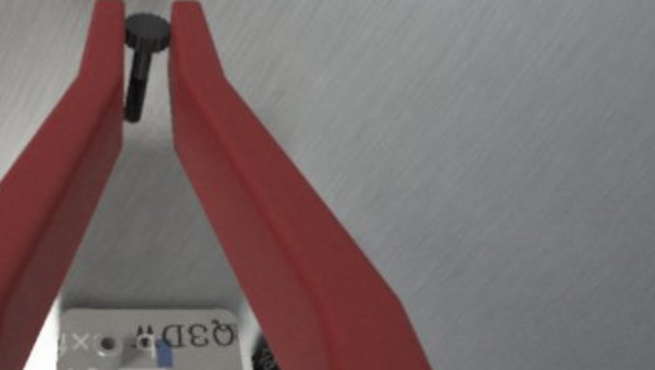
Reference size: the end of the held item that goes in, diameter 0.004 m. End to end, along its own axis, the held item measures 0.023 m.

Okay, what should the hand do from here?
Swing the held item's tail end 6 degrees left, pivoting on its tip. Shift the held item 3.6 mm left and 5.6 mm towards the camera. Then slide it straight in.
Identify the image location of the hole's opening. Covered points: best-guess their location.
(108, 343)
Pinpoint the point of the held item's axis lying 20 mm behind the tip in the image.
(145, 39)
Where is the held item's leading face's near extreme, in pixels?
(131, 124)
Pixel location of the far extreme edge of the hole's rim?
(108, 337)
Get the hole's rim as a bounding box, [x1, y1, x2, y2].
[100, 337, 116, 349]
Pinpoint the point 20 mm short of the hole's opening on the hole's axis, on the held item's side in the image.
(109, 297)
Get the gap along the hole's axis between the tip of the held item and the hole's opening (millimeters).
72.6 mm
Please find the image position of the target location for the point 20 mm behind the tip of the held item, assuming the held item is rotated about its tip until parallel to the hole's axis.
(134, 36)
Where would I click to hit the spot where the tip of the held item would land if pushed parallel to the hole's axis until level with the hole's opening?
(122, 327)
